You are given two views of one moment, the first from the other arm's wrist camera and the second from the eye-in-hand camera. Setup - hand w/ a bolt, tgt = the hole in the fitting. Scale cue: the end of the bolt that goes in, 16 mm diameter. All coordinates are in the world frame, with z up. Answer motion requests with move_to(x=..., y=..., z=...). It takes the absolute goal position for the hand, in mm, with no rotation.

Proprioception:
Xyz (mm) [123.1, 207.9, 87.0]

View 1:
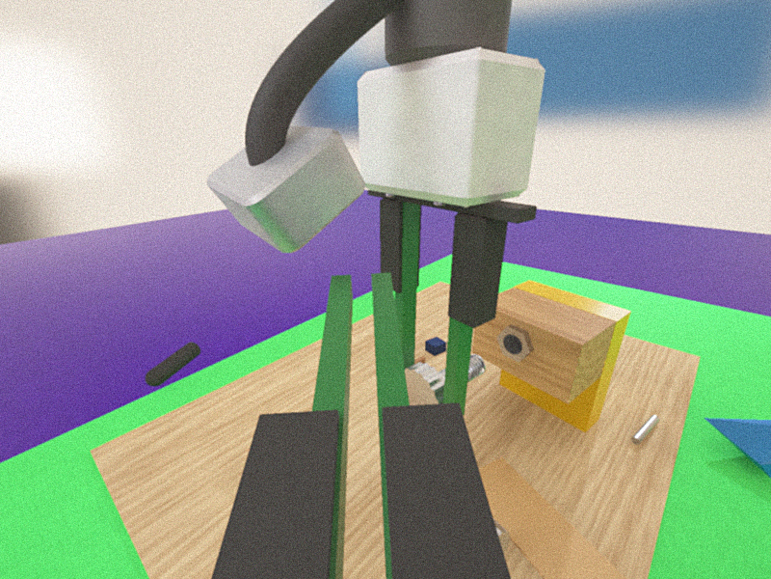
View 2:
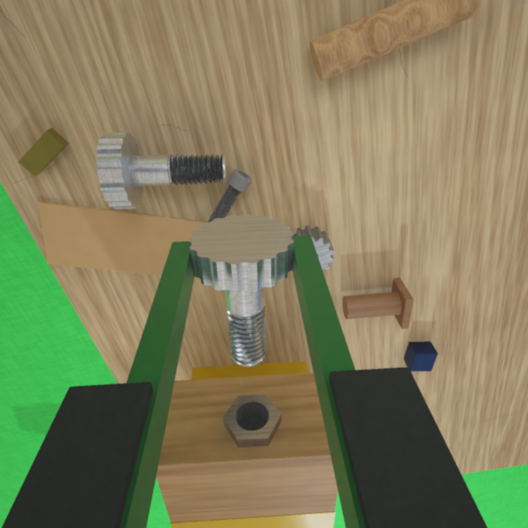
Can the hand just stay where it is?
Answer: move_to(x=123.1, y=207.9, z=87.0)
